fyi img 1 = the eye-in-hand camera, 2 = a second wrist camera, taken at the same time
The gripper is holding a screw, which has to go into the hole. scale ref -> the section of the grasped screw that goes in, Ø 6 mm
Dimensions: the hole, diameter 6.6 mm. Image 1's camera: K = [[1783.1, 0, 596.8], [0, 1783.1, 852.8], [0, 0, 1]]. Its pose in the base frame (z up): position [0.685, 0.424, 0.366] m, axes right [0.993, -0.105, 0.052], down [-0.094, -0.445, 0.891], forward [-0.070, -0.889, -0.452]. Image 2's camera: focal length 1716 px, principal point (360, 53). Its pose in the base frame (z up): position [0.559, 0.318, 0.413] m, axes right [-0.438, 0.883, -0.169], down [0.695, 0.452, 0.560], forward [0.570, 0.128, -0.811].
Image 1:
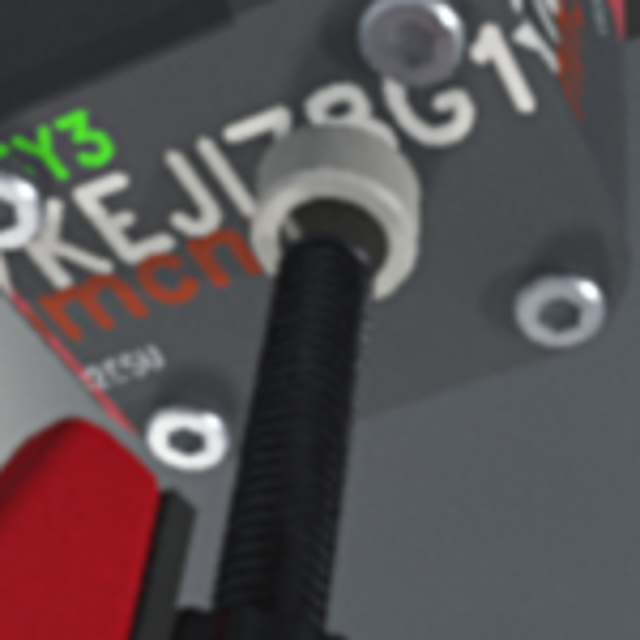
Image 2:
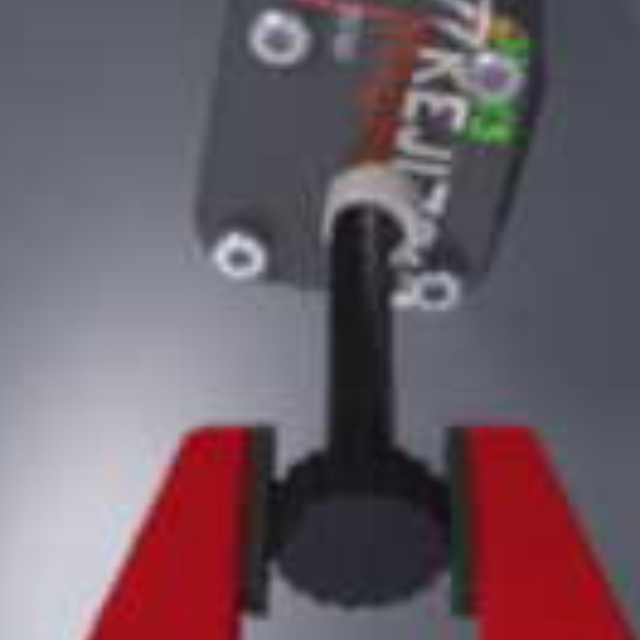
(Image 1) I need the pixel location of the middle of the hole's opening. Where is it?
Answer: (333, 243)
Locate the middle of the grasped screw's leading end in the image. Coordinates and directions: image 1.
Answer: (326, 272)
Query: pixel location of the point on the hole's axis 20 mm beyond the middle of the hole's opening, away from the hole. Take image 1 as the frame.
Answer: (308, 496)
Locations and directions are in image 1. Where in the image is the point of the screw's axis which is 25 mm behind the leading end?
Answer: (273, 577)
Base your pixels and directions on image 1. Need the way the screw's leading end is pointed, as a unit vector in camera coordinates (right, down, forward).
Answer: [0.02, -0.81, 0.58]
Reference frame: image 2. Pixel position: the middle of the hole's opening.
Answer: (372, 233)
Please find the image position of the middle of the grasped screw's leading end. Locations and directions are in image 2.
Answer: (360, 223)
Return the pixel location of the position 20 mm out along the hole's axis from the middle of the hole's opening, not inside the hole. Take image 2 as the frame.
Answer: (358, 384)
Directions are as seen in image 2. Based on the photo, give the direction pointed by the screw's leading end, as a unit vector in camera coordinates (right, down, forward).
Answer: [0.00, -0.59, 0.81]
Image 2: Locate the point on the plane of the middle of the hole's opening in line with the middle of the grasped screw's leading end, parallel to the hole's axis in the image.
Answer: (360, 221)
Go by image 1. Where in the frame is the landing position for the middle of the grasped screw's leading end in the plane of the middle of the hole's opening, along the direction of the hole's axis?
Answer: (327, 269)
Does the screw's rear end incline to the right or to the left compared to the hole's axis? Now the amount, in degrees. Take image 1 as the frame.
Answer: Left, 3°
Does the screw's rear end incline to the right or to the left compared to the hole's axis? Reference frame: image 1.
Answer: Left
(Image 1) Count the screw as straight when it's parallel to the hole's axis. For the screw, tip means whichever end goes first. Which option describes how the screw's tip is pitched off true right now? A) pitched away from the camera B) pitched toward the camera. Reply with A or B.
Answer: A
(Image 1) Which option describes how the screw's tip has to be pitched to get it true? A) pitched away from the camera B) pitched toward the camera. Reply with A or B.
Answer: B
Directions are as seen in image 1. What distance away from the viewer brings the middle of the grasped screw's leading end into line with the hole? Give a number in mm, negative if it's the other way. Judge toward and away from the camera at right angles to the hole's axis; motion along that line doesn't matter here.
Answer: -1.9
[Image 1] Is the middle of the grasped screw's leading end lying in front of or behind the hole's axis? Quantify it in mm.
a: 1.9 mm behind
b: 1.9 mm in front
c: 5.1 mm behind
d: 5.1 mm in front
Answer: a
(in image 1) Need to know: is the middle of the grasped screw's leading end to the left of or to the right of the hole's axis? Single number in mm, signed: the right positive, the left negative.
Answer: -0.2
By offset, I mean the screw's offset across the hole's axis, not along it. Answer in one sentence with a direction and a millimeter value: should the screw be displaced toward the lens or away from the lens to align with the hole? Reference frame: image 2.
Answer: It should be displaced 1.4 mm away from the lens.
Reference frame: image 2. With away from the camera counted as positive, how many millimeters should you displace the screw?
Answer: 1.4 mm
